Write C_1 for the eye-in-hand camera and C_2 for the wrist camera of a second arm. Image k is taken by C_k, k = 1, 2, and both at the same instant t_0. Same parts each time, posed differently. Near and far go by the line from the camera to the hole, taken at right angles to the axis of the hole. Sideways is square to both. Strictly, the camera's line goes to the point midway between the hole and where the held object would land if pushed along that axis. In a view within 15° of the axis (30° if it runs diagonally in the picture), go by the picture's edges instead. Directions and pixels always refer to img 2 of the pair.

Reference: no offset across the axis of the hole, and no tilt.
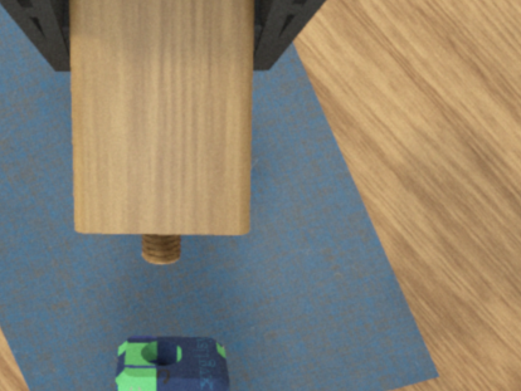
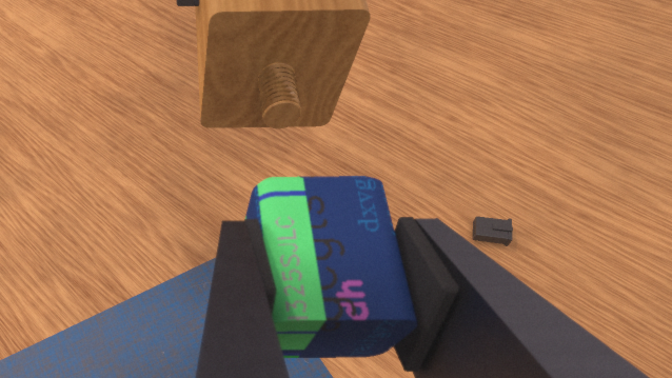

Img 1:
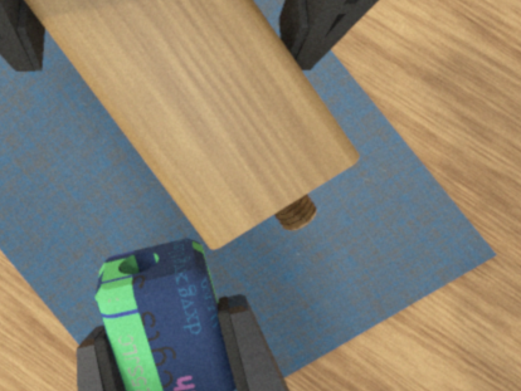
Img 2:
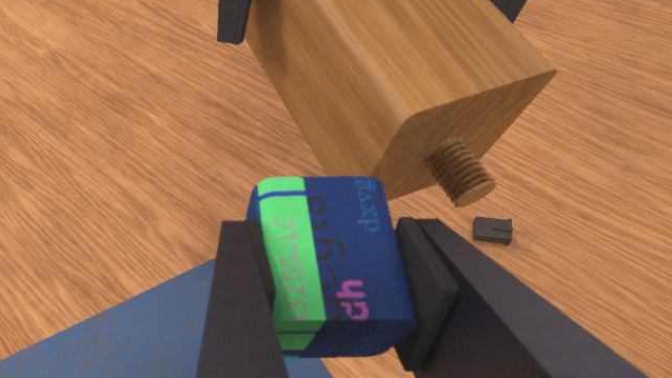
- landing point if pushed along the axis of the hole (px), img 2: [478, 201]

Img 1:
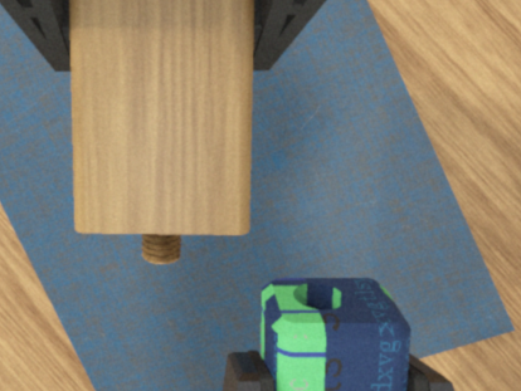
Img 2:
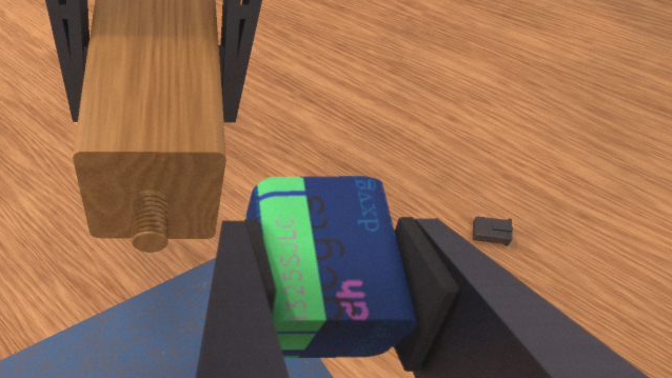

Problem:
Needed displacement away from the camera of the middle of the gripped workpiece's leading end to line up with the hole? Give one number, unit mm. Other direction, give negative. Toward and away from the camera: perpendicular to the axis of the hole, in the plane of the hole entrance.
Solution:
-10.9
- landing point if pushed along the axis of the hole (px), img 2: [149, 244]
